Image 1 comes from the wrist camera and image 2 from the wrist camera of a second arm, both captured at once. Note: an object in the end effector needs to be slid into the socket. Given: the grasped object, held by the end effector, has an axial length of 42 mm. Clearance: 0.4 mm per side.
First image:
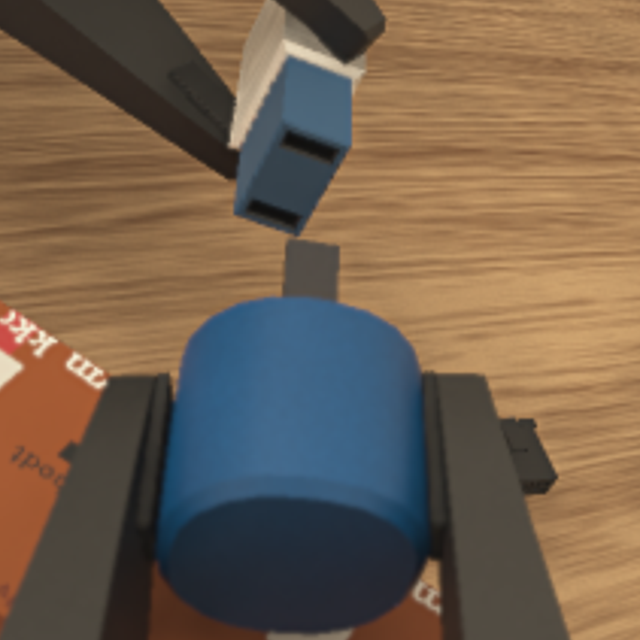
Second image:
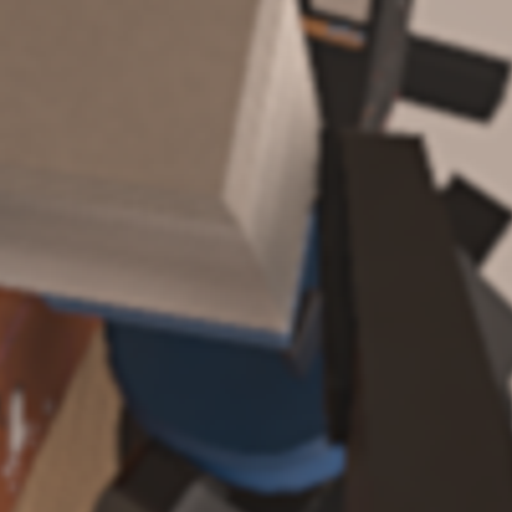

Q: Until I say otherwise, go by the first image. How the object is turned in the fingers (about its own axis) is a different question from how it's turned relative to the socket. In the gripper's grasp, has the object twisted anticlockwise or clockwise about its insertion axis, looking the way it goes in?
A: Clockwise

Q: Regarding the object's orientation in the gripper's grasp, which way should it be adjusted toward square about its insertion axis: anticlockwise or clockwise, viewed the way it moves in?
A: Anticlockwise

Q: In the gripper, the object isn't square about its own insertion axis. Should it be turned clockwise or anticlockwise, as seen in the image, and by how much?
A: anticlockwise, 12.0°

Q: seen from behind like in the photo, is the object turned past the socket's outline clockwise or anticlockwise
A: anticlockwise

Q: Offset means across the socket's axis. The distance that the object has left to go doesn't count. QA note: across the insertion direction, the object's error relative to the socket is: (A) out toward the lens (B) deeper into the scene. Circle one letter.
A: A

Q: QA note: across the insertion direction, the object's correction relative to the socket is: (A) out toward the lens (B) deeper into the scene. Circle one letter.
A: B

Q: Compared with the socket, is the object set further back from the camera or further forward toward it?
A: Further forward

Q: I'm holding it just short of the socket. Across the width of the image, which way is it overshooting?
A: To the right.

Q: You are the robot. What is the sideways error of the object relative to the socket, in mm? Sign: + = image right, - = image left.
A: +2.3 mm
